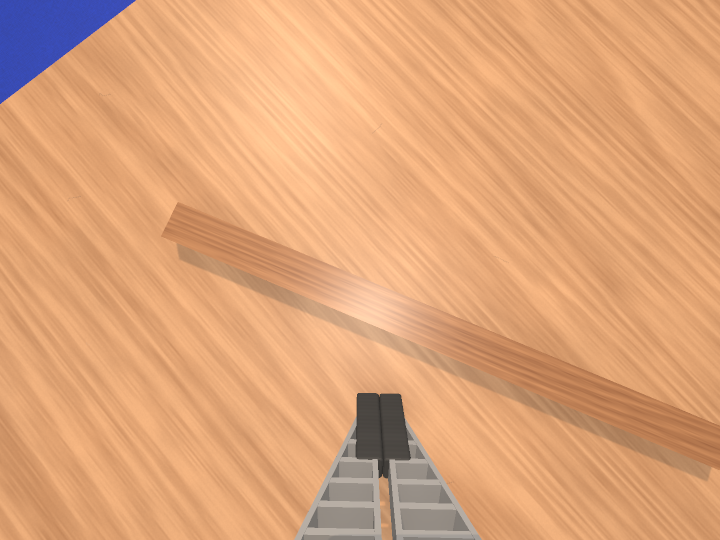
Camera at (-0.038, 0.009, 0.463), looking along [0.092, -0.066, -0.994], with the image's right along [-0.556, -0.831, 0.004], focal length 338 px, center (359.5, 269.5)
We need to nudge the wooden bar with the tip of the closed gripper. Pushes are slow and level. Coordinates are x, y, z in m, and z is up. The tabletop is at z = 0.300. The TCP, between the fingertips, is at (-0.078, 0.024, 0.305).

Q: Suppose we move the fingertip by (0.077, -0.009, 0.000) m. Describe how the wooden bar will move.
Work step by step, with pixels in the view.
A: The push goes from (378, 401) to (303, 250).
In the view, it goes mostly up.
The center of mass is at (437, 331).
The push's line passes left of the center of mass.
Pushing up, left of the center of mass, turns it clockwise.
Answer: It slides, and turns clockwise by about 10° (seen from above).

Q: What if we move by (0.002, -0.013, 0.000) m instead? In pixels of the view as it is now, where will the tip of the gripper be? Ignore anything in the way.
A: (398, 381)
